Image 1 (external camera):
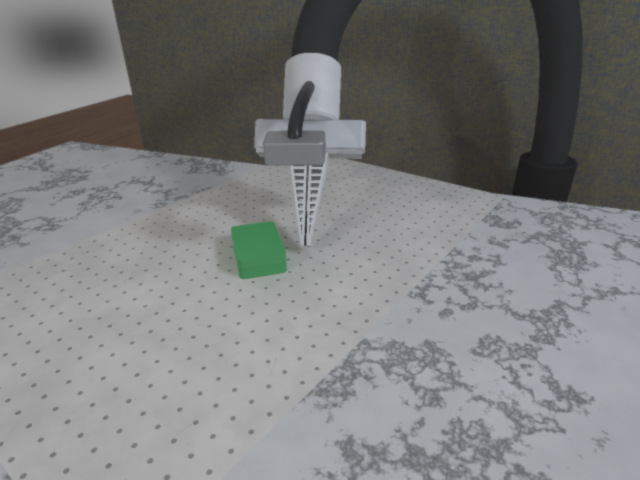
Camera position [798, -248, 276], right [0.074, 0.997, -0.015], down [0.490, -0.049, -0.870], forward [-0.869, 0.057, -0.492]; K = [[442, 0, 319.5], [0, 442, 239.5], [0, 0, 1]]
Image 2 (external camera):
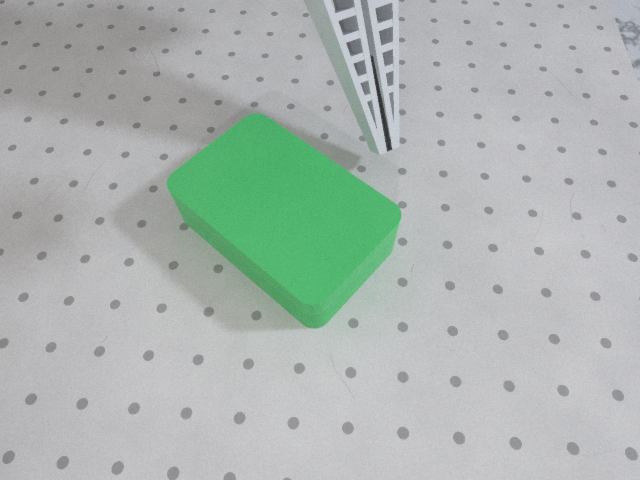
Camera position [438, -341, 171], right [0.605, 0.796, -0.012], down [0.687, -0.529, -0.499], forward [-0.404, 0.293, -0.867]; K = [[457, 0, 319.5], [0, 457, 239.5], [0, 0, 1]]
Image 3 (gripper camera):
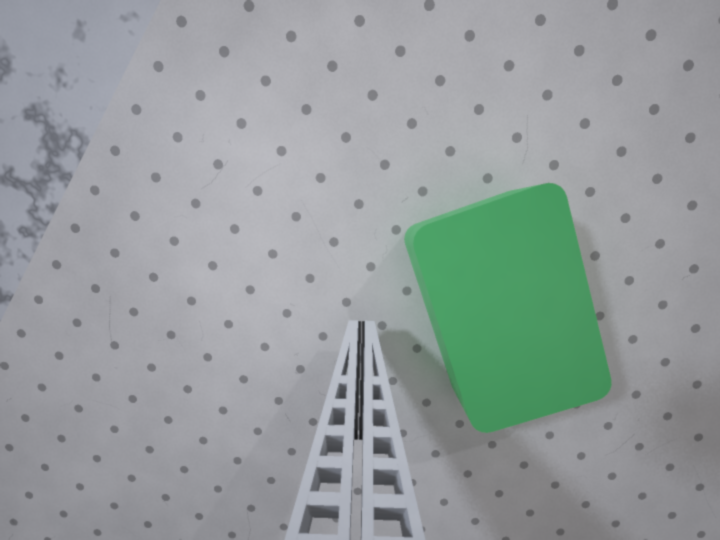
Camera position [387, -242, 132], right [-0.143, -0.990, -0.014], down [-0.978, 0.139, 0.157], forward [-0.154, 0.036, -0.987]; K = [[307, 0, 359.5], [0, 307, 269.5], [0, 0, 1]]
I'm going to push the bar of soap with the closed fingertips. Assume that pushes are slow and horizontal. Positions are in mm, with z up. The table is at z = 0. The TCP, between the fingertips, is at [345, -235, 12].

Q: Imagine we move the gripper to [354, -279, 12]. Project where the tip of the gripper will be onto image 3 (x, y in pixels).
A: [466, 291]

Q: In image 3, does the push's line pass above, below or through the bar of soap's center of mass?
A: Above it

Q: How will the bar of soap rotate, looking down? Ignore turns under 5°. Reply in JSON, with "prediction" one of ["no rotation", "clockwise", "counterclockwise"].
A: {"prediction": "clockwise"}

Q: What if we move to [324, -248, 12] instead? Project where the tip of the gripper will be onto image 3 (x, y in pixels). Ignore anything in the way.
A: [399, 369]

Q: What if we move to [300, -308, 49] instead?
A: [621, 477]
